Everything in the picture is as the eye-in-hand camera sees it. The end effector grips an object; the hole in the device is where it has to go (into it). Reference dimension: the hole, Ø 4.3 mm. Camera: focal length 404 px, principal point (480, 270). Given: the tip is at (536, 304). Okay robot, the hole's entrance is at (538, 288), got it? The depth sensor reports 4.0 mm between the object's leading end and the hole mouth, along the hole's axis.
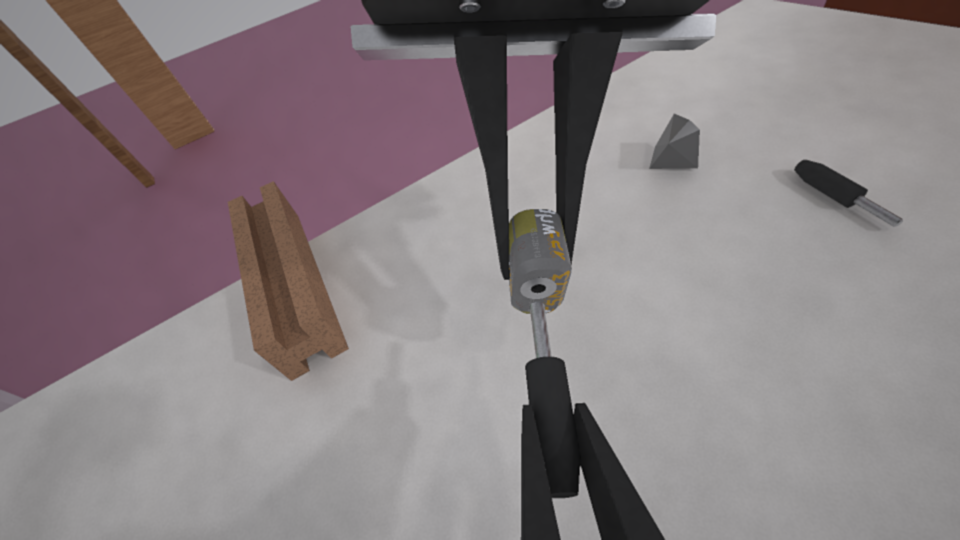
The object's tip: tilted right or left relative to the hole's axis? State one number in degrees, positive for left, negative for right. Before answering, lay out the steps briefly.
Tip at (536, 304)
30 mm back along its center line: (551, 414)
If it were straight, that would be at (552, 415)
The difference has a component of 0.7 px left
At about 4.48 px/mm, that's 0.7 / 4.48 = 0.2 mm
Its rear end leans asin(0.2 / 30) = 0° that way
Final answer: 0
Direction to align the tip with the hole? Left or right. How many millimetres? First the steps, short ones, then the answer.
Tip at (536, 304), hole at (538, 288)
Gap along the axis ≈ 4.0 mm
Pushed straight in, it lands at (534, 292)
Its miss has a component of 4.0 px left
Scale that way ≈ 3.65 px/mm
Offset = 4.0 / 3.65 = 1.1 mm
Final answer: 1.1 mm right
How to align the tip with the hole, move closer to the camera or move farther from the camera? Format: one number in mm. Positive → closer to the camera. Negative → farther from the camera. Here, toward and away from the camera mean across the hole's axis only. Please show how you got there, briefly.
Tip at (536, 304), hole at (538, 288)
Gap along the axis ≈ 4.0 mm
Pushed straight in, it lands at (534, 292)
Its miss has a component of 3.0 px farther from the camera
Scale that way ≈ 2.09 px/mm
Offset = 3.0 / 2.09 = 1.4 mm
Final answer: 1.4
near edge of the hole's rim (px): (537, 284)
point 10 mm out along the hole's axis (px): (543, 319)
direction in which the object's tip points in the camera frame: [-0.02, -0.78, 0.63]
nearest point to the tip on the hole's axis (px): (540, 300)
